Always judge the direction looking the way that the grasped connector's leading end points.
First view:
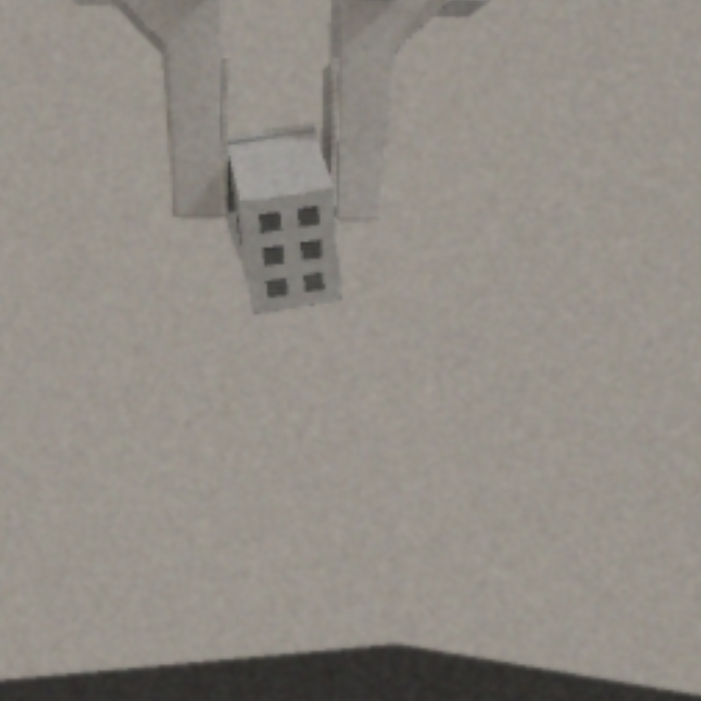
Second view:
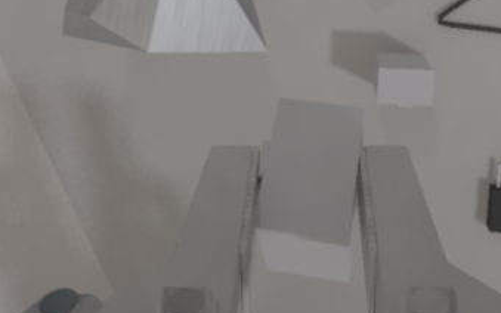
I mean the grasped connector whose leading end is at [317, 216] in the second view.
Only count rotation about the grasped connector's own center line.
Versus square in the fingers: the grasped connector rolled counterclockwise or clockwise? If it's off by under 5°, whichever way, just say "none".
Clockwise
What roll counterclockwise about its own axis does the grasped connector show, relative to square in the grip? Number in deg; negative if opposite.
-9
